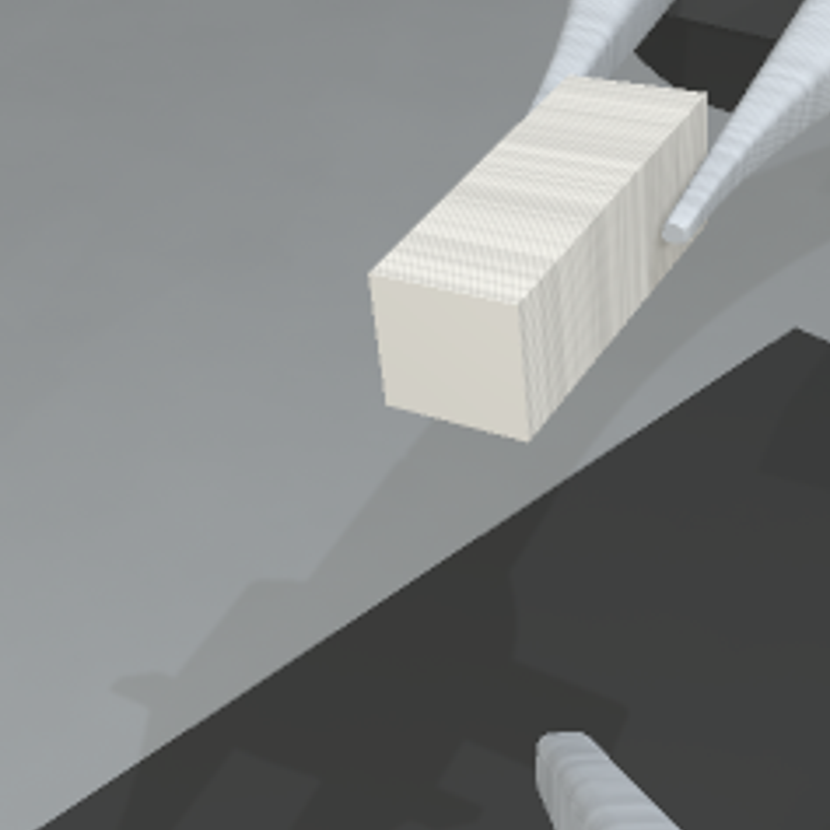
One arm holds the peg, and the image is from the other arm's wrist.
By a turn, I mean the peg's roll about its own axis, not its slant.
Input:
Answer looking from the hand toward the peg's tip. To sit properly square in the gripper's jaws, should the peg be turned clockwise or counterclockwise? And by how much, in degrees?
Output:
counterclockwise, 9°
